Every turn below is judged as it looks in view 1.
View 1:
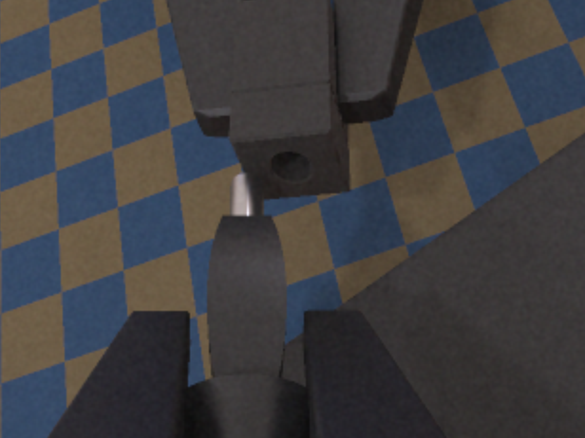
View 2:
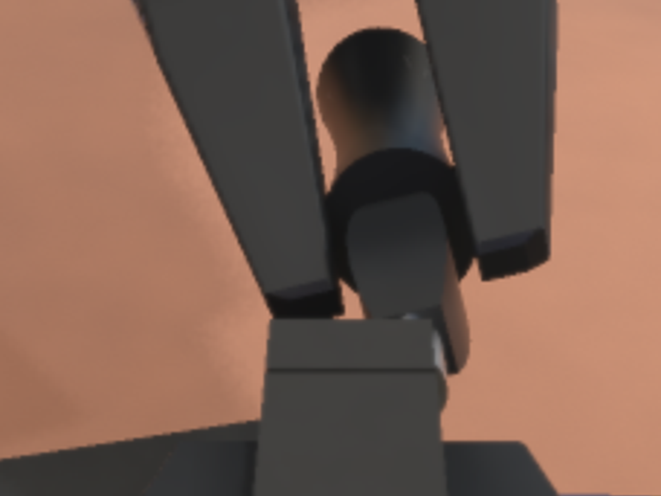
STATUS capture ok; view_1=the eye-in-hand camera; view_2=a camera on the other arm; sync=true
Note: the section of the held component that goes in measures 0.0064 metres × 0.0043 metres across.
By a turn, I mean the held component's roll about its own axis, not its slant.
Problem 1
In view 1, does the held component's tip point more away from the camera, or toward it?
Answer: away
